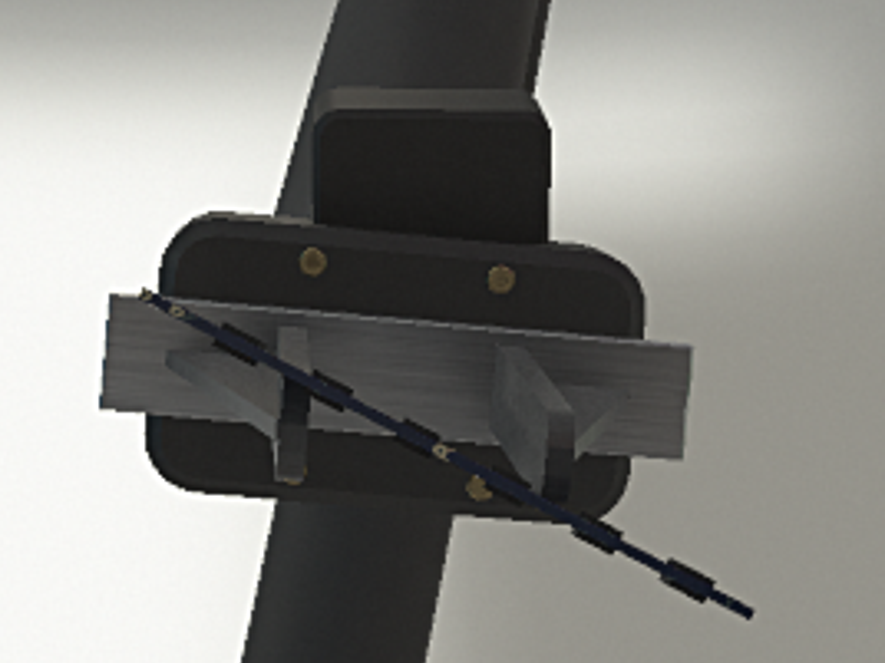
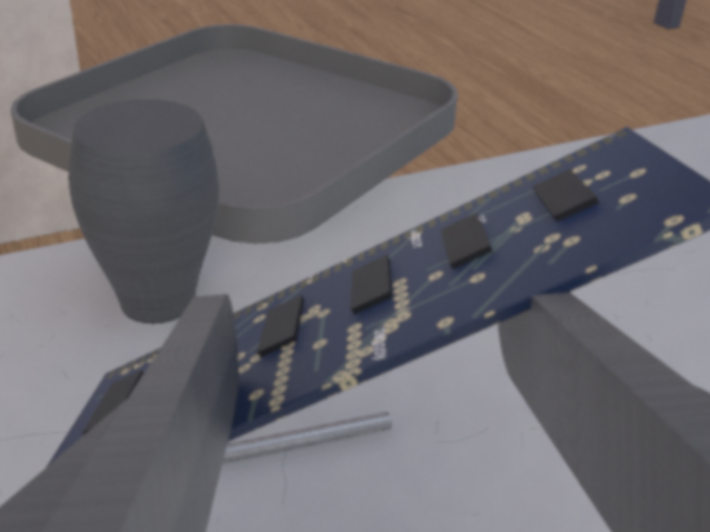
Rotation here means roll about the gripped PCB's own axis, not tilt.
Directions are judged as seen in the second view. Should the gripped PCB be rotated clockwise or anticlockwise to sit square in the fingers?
clockwise
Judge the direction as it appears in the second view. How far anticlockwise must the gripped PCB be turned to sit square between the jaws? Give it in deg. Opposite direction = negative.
-23
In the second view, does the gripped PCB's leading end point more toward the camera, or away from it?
away
